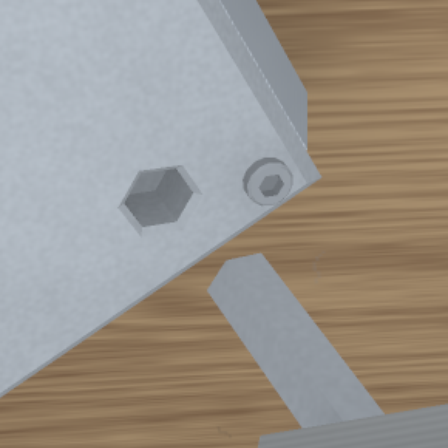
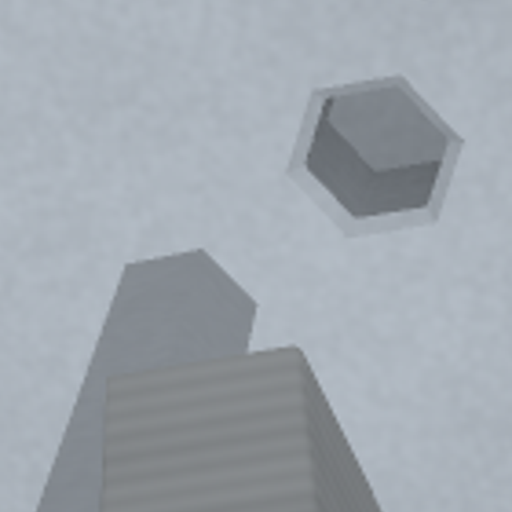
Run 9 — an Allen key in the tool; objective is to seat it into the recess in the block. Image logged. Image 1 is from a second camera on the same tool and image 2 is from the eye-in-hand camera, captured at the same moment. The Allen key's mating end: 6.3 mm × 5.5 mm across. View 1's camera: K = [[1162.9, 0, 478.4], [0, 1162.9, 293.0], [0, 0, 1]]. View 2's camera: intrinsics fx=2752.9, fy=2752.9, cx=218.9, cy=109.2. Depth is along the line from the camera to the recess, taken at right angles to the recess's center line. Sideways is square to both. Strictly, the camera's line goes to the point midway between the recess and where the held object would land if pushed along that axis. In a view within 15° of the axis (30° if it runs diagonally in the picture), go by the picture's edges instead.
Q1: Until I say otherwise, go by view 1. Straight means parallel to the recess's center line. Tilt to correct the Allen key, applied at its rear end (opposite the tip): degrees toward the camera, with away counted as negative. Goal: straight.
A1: 6°
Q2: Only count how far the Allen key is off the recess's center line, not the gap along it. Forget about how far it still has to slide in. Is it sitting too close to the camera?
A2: Yes
